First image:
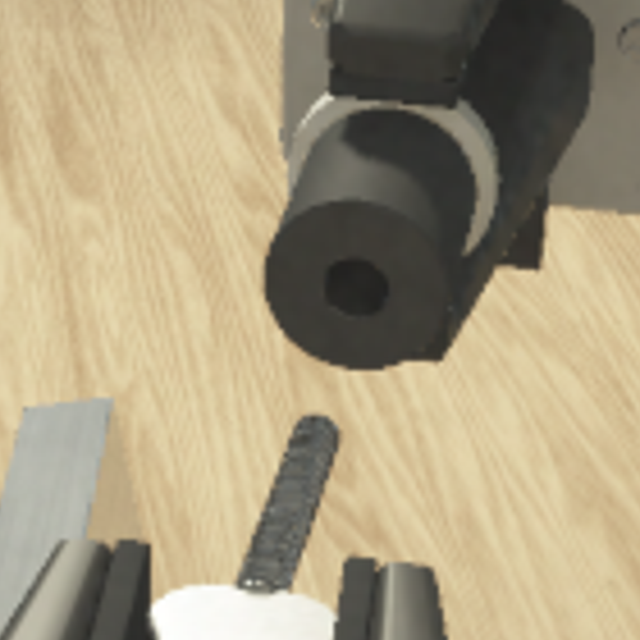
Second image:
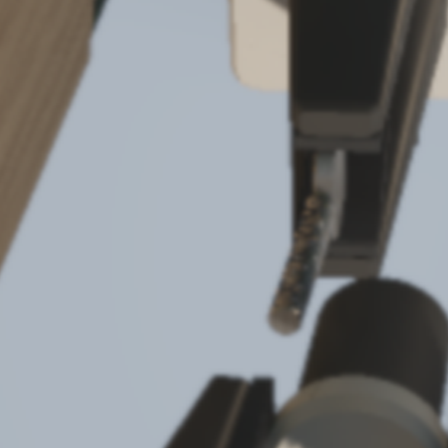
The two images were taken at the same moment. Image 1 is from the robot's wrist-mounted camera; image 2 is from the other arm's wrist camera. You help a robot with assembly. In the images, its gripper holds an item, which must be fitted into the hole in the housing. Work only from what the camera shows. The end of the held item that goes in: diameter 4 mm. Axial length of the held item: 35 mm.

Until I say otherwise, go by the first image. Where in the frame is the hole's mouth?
(355, 288)
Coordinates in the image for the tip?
(317, 434)
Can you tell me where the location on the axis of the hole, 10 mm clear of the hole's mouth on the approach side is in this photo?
(335, 347)
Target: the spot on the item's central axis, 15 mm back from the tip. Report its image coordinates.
(283, 529)
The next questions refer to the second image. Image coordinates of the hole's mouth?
(384, 333)
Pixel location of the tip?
(284, 321)
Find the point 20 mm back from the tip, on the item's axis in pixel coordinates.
(315, 228)
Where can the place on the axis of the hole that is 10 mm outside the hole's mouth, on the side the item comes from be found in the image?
(395, 282)
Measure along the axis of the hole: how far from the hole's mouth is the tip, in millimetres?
3.5 mm
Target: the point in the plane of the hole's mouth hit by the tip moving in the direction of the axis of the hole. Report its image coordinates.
(279, 340)
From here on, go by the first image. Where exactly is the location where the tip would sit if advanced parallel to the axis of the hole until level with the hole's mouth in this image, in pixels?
(324, 412)
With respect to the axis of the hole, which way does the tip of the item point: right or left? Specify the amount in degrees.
1 degree right
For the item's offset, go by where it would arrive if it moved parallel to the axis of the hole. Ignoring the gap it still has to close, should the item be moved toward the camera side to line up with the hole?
Yes
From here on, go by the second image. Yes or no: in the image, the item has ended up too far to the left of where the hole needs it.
Yes
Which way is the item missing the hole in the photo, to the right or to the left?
It's missing it to the left.
